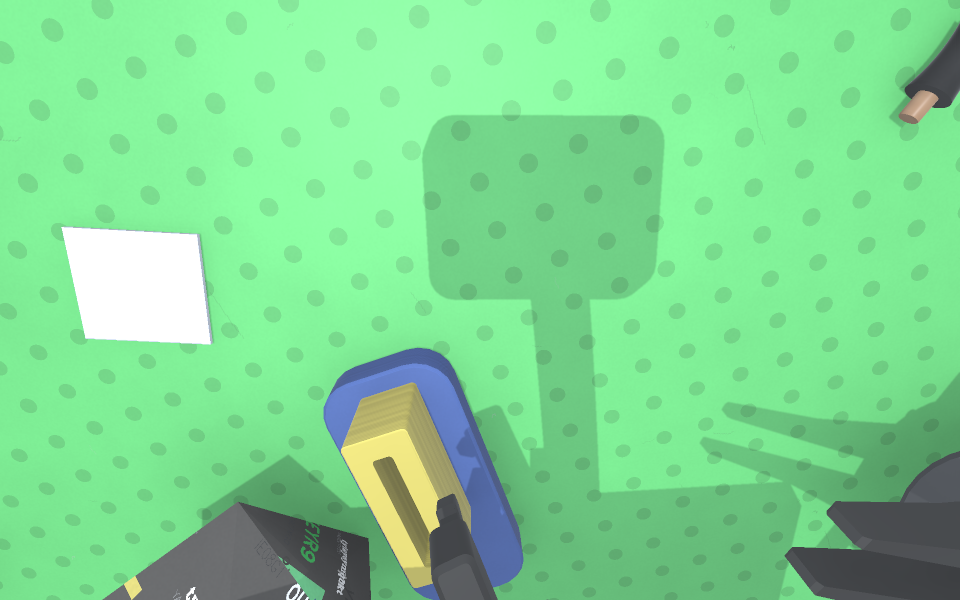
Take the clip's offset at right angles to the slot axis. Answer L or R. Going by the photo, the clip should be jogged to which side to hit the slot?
L
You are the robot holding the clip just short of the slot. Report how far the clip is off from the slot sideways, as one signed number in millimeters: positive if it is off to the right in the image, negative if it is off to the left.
+16.1 mm
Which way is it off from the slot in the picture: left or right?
Right
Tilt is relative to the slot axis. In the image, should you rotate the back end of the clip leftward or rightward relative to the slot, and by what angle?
Leftward, 5°
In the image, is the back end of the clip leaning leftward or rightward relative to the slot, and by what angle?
Rightward, 5°
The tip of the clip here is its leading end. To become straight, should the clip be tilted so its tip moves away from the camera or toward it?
It should be tilted so its tip moves toward the camera.
